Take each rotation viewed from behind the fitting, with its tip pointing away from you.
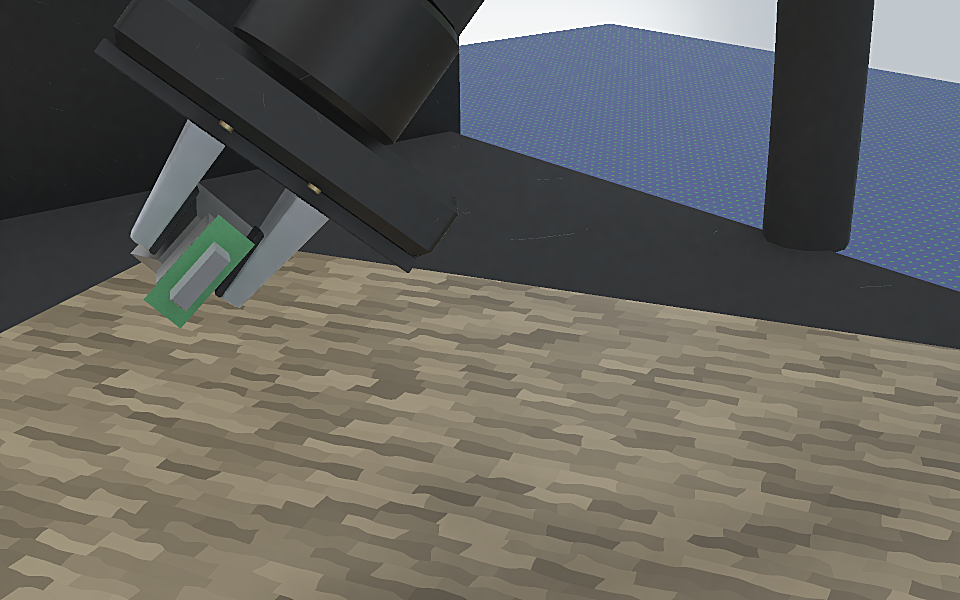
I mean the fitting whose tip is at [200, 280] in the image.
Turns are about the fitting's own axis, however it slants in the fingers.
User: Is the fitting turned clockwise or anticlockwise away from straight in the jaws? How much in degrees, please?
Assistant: anticlockwise, 6 degrees
